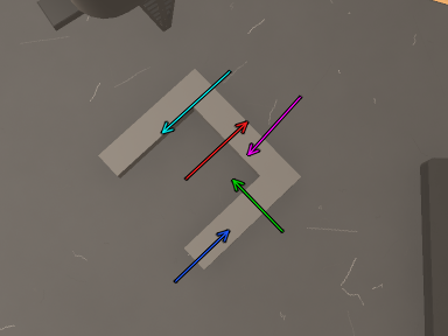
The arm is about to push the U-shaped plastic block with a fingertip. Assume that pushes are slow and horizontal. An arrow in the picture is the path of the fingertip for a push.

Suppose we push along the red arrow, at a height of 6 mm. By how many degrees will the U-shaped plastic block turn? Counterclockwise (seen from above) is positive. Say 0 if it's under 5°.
0
